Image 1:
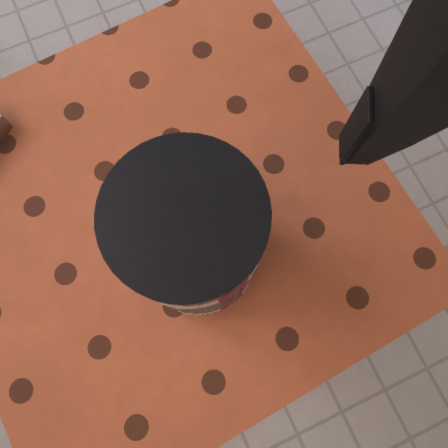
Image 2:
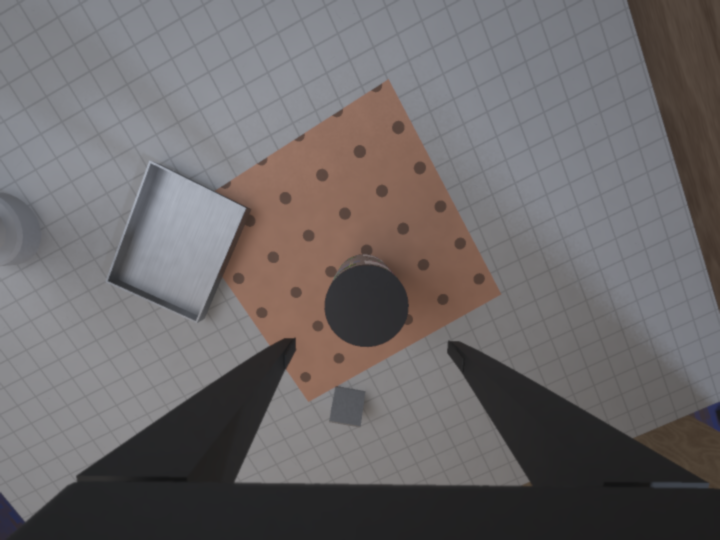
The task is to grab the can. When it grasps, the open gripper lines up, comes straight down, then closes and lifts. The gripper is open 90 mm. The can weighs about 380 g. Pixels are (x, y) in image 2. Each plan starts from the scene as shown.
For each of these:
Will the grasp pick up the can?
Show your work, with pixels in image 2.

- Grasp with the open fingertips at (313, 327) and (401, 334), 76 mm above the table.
Way in: clear.
The fingers overlap it by 34 mm from their tips.
They only catch its edge, so the first finger pushes it aside.
Answer: No.

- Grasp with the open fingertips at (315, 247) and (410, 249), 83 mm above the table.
Way in: clear.
Between the pads: nothing. They close 9 mm to the side of it.
Answer: No.

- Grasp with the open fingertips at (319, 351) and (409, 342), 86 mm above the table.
Way in: clear.
Between the pads: nothing. They close 6 mm to the side of it.
Answer: No.
